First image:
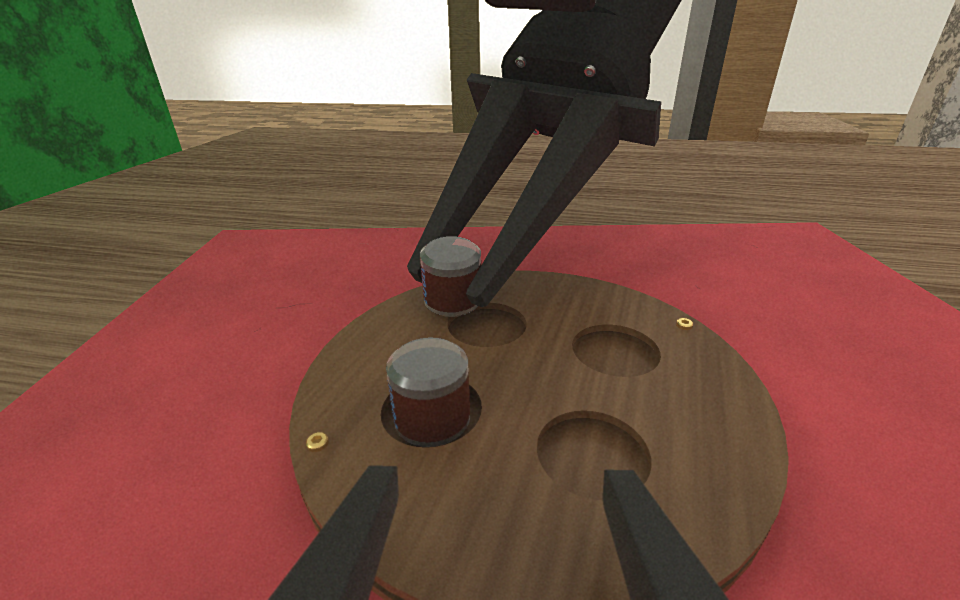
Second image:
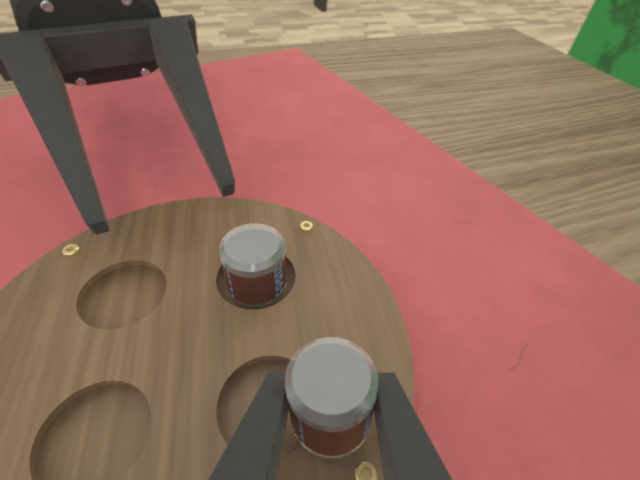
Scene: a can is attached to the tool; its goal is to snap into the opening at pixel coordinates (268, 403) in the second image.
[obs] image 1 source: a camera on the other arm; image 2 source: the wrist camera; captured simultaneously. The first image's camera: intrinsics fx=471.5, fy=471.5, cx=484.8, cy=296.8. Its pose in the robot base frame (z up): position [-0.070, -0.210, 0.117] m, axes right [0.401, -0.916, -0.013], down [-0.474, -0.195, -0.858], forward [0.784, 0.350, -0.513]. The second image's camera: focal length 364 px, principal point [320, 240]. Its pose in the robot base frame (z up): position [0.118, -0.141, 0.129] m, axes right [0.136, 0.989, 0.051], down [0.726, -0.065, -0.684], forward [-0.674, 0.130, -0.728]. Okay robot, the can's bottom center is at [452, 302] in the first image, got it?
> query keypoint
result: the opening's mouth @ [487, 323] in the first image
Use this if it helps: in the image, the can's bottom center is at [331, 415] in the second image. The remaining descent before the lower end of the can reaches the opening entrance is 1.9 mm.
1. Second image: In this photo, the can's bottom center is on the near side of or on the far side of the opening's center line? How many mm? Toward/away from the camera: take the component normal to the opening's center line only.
4.3 mm to the near side
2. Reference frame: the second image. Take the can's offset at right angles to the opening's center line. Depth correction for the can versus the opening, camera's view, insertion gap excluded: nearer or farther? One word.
farther
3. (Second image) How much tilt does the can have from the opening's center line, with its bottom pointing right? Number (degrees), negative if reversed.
4
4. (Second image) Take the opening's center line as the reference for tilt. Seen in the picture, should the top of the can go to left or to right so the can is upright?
right
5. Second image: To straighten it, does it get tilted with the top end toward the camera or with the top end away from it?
Top toward
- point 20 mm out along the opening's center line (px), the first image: [486, 280]
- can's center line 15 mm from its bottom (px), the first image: [451, 272]
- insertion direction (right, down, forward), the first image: [0.01, 0.86, 0.51]
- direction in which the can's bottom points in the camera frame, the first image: [-0.01, 0.80, 0.60]
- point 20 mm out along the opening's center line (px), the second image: [264, 377]
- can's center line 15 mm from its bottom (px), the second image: [331, 393]
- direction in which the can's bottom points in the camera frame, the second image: [0.02, 0.74, 0.67]
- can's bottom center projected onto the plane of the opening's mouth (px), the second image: [330, 418]
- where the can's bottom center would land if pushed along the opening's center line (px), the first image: [452, 305]
